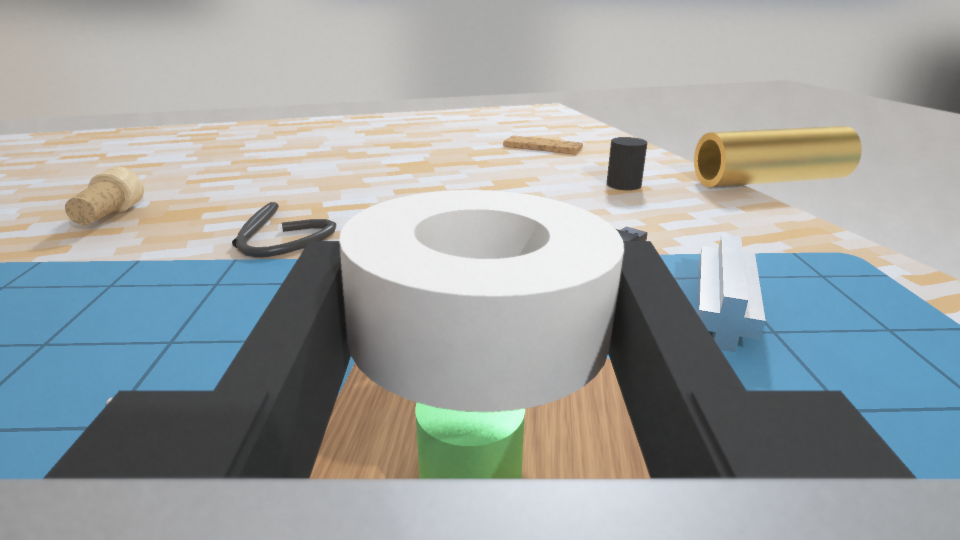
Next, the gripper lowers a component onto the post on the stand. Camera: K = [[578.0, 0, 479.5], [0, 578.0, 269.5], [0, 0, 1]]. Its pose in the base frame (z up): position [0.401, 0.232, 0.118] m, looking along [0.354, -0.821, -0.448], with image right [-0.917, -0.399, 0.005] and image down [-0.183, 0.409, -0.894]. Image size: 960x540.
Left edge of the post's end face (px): (415, 406)

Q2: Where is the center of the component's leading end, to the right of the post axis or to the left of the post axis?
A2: Right

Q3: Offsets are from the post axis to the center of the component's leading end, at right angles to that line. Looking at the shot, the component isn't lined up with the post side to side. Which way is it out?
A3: Right

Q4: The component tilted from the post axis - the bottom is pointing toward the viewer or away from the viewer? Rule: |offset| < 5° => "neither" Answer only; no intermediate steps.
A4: neither

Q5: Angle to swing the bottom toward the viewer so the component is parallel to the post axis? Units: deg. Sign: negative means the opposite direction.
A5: -2
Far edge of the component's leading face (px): (477, 275)

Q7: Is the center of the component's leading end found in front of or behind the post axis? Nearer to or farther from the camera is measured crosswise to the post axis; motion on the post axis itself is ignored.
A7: In front

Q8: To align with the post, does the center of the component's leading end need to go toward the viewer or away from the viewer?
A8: Away
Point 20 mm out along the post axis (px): (470, 328)
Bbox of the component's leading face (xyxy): [348, 275, 608, 413]

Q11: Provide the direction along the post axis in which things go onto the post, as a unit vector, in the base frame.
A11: [0.00, 0.00, -1.00]
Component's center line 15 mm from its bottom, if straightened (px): (478, 262)

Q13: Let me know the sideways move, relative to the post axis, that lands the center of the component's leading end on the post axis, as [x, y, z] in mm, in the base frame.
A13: [2.2, -0.8, 0.0]
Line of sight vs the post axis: 50°
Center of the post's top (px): (470, 406)
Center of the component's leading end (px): (478, 330)
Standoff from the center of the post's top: 20.5 mm
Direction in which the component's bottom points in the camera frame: [-0.03, 0.91, 0.42]
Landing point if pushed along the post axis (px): (478, 411)

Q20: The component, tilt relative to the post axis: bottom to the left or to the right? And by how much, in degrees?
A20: 1° left

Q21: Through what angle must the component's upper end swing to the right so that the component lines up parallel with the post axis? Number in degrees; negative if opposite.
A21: -1
